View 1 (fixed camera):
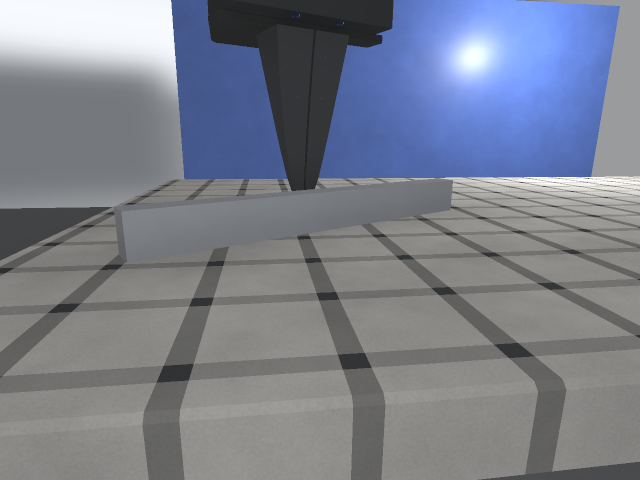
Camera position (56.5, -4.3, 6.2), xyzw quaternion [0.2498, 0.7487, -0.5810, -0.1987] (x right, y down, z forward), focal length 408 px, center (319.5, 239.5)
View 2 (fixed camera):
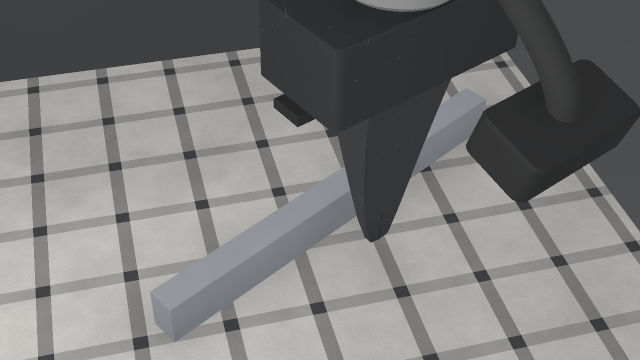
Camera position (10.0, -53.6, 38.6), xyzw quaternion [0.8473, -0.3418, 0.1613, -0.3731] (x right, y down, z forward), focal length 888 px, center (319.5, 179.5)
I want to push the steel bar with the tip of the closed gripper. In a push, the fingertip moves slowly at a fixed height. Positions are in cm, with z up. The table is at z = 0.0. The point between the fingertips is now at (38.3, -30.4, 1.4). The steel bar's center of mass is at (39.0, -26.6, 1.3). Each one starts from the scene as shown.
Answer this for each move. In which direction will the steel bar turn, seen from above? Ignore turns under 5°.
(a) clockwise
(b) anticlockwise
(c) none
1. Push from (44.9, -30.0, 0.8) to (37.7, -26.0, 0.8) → c
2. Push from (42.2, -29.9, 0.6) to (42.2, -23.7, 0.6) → b
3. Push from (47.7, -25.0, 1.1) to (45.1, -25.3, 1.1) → c
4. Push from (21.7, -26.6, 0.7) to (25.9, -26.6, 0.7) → c
